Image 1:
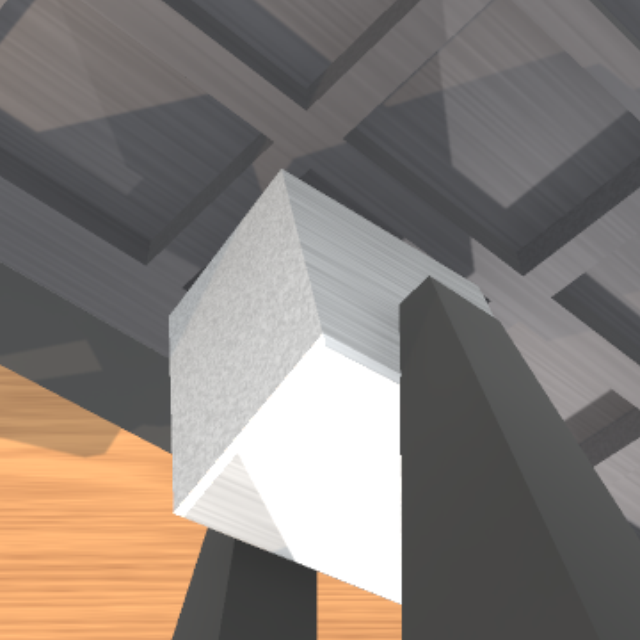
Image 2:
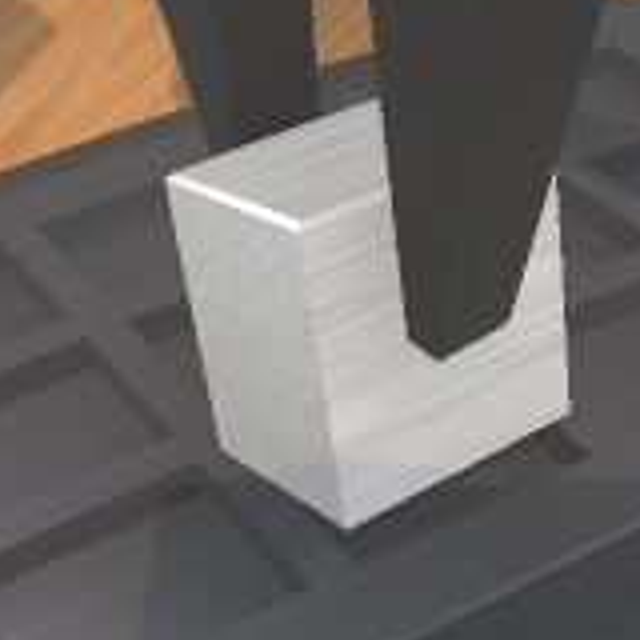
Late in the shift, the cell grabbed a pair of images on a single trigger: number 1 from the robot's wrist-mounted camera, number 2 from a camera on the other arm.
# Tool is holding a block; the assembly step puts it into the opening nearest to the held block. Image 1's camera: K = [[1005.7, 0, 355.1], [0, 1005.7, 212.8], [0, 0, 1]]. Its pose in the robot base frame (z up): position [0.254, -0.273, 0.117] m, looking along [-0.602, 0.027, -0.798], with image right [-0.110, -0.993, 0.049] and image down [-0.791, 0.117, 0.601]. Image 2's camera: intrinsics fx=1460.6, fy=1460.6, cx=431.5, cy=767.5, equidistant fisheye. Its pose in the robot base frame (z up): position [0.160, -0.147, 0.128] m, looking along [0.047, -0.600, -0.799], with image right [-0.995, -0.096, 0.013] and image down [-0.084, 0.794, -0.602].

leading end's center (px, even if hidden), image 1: [326, 298]
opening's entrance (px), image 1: [338, 294]
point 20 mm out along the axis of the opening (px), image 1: [345, 419]
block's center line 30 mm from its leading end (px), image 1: [374, 475]
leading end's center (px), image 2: [395, 434]
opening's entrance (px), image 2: [415, 447]
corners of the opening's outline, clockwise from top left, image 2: [240, 442], [466, 348], [592, 456], [356, 566]
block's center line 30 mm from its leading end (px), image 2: [359, 170]
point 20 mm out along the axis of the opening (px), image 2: [417, 294]
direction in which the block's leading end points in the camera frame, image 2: [0.10, 0.71, 0.69]
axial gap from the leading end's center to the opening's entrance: 2.7 mm
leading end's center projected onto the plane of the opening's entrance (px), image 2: [395, 454]
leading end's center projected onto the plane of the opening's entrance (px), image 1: [325, 282]

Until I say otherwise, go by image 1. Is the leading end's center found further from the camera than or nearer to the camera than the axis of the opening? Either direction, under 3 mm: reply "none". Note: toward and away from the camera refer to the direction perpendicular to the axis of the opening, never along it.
none

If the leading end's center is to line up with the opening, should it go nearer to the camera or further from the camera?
further

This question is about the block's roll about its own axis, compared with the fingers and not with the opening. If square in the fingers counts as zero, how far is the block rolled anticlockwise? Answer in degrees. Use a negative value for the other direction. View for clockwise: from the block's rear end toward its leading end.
0

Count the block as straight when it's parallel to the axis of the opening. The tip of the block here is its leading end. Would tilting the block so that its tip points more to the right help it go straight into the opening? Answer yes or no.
yes

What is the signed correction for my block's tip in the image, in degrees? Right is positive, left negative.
7°

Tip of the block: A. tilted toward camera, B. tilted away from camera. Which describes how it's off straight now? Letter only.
B

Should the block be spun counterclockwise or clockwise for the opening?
Clockwise

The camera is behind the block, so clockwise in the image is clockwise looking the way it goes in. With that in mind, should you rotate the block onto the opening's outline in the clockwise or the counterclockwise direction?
Rotate it in the clockwise direction.

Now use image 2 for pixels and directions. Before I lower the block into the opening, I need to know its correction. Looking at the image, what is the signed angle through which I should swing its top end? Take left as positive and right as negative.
-6°

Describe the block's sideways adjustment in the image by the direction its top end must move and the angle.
Right, 6°

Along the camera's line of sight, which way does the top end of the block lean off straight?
Away from the camera

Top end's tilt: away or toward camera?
away

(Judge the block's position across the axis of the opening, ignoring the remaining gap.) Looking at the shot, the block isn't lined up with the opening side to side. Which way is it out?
Left

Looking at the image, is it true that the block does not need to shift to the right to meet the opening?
No
